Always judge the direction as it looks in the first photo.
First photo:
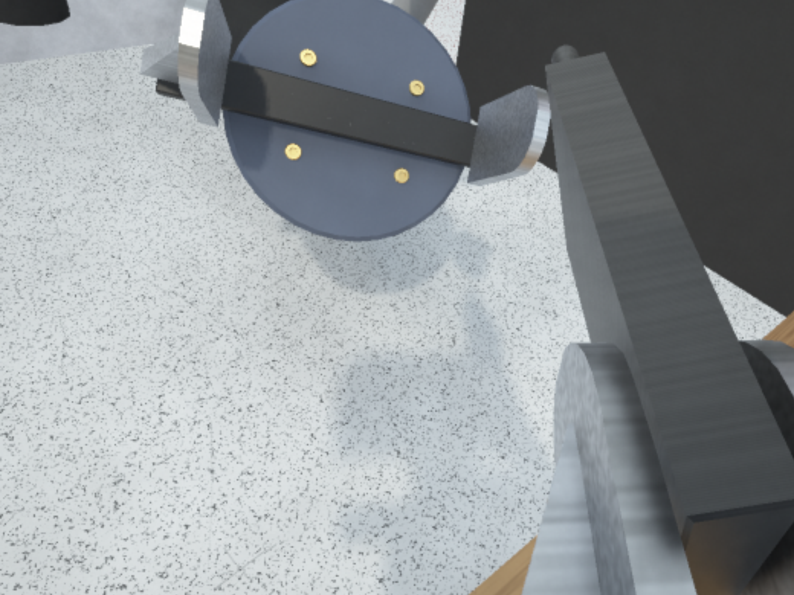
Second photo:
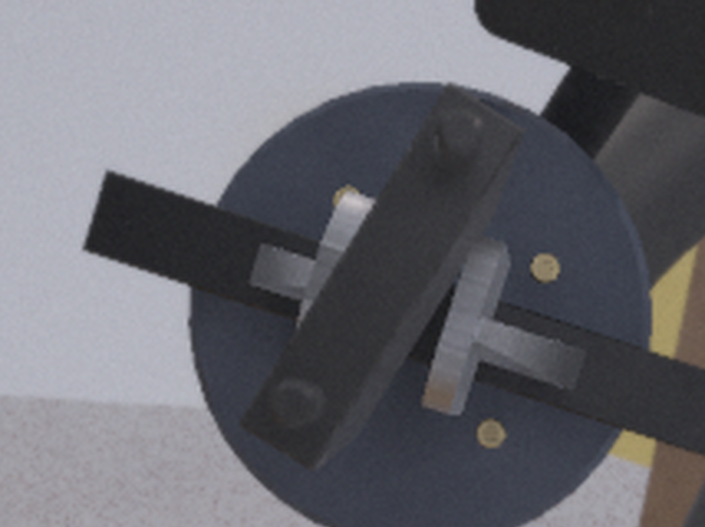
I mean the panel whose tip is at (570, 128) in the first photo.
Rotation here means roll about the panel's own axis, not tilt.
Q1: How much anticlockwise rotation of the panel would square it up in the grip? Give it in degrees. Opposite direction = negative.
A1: -14

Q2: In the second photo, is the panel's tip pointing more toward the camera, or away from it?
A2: toward
